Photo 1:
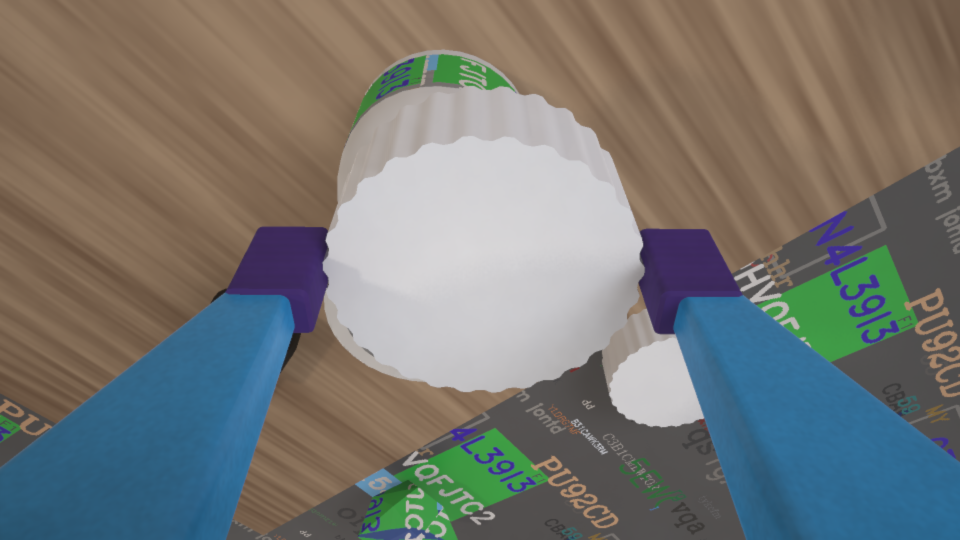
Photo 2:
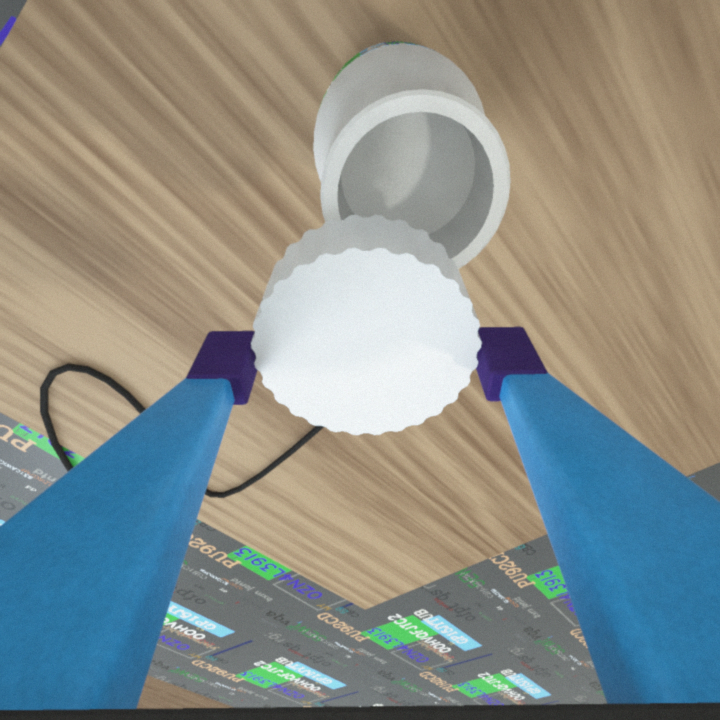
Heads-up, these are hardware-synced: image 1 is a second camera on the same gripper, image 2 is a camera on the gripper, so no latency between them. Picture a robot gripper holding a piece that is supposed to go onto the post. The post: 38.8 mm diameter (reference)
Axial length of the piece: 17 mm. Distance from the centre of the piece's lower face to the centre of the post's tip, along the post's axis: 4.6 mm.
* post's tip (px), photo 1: (426, 313)
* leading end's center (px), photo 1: (482, 220)
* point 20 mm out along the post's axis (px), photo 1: (418, 392)
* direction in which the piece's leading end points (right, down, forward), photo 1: [0.00, -0.59, 0.81]
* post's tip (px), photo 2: (415, 199)
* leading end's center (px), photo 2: (365, 312)
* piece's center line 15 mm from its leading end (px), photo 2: (366, 350)
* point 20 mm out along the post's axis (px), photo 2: (426, 235)
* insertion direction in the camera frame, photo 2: [0.00, -0.59, 0.81]
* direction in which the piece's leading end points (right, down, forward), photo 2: [0.00, -0.59, 0.81]
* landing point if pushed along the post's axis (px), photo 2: (365, 302)
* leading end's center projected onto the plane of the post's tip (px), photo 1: (482, 205)

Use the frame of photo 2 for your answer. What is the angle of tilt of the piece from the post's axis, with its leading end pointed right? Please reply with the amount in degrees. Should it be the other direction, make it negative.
0

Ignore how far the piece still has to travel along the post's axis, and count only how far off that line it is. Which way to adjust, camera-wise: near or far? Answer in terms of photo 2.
Near.
